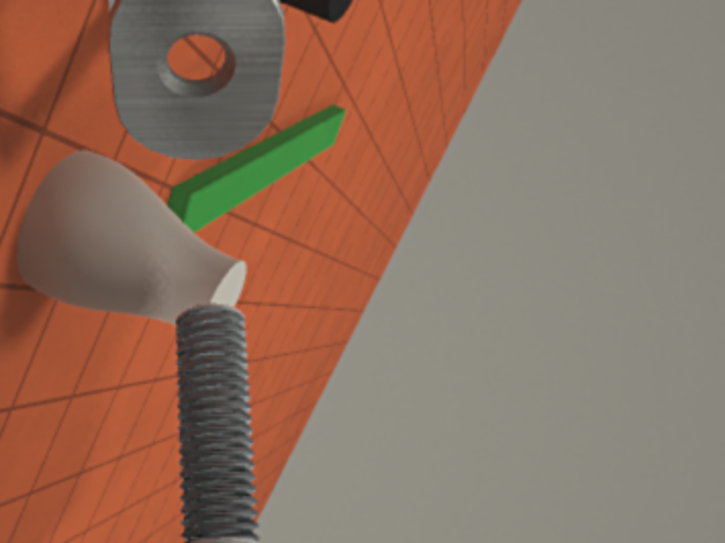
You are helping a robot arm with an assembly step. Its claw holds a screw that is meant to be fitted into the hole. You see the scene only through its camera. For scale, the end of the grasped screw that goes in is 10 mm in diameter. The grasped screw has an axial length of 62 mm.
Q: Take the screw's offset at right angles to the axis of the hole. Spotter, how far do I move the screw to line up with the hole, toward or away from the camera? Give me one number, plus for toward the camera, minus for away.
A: -1 mm

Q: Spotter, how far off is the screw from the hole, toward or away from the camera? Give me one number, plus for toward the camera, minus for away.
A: +1 mm

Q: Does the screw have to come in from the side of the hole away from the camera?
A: No

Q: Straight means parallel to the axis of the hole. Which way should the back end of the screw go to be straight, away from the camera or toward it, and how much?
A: Toward the camera, 6 degrees.

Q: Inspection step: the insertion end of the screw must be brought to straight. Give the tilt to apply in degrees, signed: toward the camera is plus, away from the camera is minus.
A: -6°

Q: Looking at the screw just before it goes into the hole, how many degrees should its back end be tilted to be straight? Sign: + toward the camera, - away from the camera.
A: +6°
